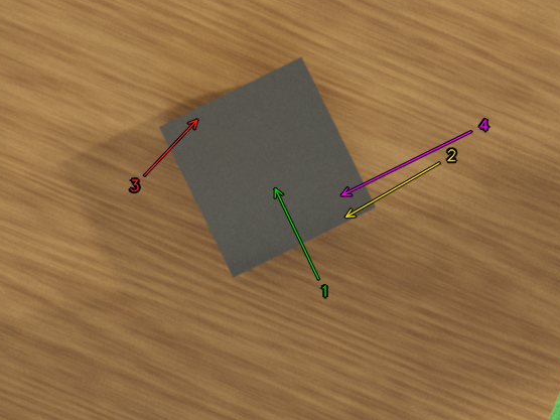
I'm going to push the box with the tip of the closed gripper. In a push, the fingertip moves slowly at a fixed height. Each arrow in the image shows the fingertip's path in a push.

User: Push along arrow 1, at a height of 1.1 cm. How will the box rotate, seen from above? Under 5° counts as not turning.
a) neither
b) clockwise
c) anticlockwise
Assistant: a

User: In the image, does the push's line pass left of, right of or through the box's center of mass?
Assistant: Through it

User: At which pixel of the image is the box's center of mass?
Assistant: (266, 167)
